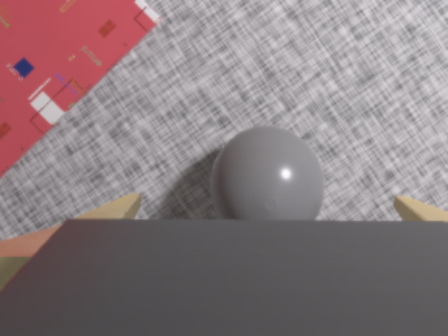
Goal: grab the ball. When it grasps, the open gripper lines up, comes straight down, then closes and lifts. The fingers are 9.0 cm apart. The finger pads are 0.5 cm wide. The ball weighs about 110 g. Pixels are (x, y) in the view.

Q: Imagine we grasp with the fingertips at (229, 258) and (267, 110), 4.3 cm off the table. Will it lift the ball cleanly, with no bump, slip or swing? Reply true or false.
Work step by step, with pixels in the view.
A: Way in: clear.
The fingers overlap it by 2.5 cm from their tips.
Width at the pads: 6.3 cm
Once gripped, the pads press on it about 20° from head-on.
Weight: about 110 g
Center of mass: (267, 183), 1.2 cm horizontally from the middle of where it's gripped
The pads can hold that.
Answer: true
